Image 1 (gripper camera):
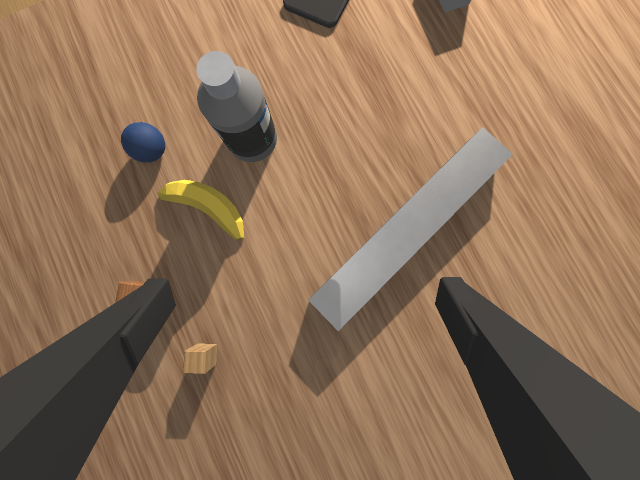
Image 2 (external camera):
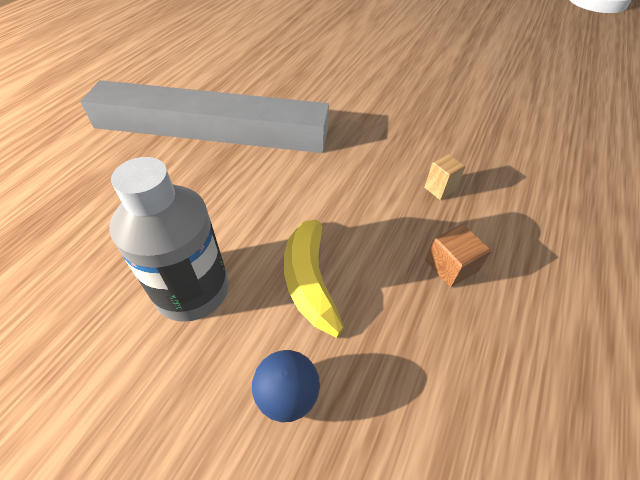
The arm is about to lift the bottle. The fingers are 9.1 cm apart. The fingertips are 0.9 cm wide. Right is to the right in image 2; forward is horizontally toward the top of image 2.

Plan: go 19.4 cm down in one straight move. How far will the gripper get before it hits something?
About 18.3 cm
